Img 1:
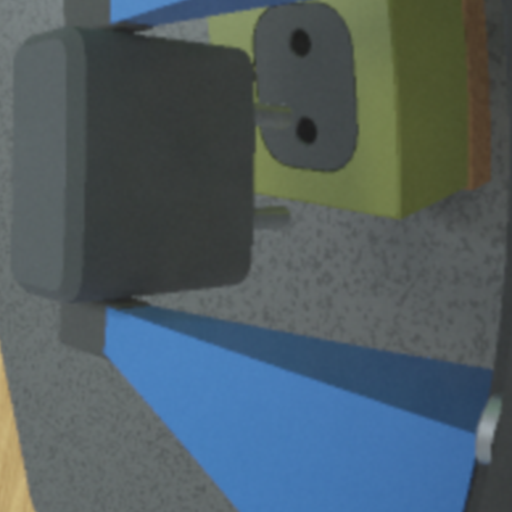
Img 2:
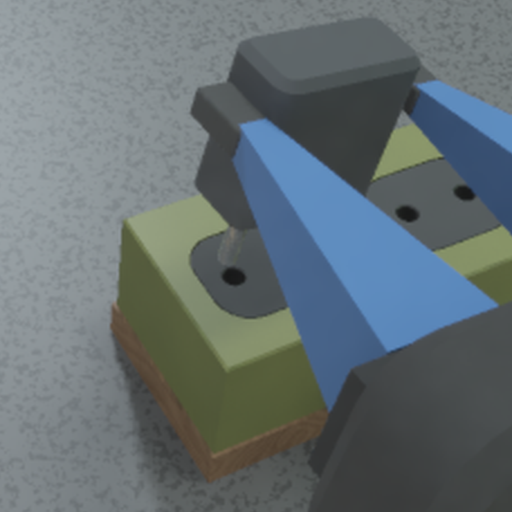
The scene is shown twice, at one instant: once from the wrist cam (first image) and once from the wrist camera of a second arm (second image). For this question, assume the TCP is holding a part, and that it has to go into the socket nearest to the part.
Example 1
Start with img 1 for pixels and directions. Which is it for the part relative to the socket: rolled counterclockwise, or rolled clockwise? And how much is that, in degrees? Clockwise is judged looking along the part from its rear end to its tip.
Counterclockwise, 5 degrees
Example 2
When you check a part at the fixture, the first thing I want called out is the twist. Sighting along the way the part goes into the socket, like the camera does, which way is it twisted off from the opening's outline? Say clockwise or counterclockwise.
counterclockwise
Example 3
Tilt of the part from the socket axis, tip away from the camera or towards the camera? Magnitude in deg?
Away, 2 degrees
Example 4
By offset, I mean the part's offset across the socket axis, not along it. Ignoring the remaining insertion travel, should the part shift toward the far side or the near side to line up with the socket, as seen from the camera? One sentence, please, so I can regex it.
It should shift toward the far side.
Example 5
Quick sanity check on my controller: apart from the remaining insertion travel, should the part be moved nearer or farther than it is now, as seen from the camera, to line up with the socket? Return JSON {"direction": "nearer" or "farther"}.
{"direction": "farther"}
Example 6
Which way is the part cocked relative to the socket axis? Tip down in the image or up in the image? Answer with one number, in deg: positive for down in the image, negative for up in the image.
11
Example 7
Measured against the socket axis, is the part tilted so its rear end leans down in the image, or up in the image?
Up
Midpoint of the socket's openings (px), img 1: (303, 87)
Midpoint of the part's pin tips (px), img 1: (285, 167)
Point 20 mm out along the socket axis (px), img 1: (244, 99)
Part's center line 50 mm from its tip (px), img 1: (78, 164)
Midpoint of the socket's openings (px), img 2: (266, 264)
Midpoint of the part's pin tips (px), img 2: (258, 251)
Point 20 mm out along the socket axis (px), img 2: (276, 208)
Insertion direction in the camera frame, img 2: [-0.09, 0.70, 0.71]
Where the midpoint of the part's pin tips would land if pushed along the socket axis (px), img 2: (247, 311)
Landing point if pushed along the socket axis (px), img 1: (347, 147)
